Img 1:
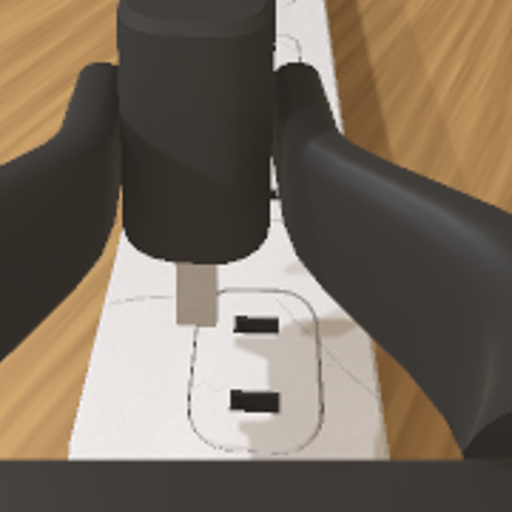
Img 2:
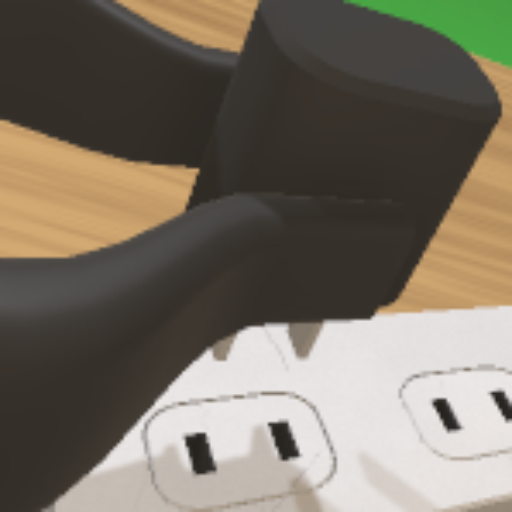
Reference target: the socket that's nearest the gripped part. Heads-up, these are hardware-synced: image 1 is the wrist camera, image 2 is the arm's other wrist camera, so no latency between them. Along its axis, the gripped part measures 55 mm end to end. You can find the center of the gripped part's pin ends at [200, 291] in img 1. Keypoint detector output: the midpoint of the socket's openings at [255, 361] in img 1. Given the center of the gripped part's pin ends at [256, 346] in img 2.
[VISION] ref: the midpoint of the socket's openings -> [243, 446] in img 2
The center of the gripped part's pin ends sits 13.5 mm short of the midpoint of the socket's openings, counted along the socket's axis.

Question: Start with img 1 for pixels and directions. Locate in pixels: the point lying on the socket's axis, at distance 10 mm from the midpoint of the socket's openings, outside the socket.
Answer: [252, 319]
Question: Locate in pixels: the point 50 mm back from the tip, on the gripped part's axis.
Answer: [200, 11]
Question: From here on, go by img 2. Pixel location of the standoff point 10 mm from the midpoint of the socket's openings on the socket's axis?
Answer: [253, 403]
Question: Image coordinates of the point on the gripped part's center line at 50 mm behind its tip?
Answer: [378, 81]
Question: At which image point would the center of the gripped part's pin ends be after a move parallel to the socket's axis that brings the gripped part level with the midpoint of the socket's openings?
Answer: [243, 405]
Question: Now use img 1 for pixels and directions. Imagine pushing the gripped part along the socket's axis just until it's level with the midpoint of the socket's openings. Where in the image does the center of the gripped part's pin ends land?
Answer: [206, 347]
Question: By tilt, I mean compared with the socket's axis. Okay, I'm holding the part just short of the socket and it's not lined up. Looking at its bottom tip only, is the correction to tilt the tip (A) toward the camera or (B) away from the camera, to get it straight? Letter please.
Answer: B
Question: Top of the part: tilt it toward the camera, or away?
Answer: Toward
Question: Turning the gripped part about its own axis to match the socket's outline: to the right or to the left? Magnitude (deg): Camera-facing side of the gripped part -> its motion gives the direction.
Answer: left, 1°
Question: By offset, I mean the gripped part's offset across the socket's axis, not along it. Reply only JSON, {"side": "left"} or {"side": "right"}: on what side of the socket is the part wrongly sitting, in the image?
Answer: {"side": "left"}
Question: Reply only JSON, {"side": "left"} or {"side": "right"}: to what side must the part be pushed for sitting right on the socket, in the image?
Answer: {"side": "right"}
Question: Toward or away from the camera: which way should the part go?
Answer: Toward the camera
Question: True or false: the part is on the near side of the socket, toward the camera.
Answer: False
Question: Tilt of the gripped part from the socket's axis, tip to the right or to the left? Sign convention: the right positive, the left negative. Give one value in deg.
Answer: -5
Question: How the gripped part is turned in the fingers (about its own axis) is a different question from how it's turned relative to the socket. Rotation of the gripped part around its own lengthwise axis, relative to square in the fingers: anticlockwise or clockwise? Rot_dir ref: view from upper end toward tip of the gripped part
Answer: clockwise
